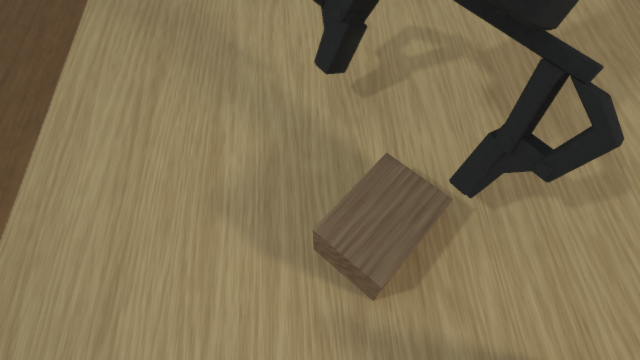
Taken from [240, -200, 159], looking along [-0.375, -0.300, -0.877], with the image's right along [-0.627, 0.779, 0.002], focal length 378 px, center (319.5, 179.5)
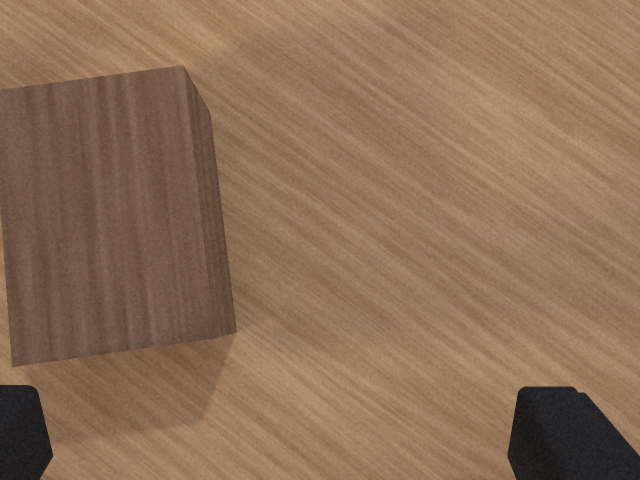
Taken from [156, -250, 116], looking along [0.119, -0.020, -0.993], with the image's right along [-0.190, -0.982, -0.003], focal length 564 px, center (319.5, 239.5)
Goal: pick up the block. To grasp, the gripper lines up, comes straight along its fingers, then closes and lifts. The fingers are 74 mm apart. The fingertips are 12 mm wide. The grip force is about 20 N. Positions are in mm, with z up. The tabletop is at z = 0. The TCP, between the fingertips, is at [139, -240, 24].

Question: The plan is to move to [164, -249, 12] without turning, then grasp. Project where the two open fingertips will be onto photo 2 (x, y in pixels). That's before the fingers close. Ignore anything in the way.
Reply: [106, 263] and [504, 263]

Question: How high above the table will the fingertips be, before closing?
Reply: 12 mm

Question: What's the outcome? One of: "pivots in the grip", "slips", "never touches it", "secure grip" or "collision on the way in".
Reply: collision on the way in

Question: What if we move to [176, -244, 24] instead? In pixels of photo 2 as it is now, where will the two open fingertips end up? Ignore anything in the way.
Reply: [37, 196] and [479, 196]

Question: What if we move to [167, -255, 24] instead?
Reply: [112, 237] and [559, 238]
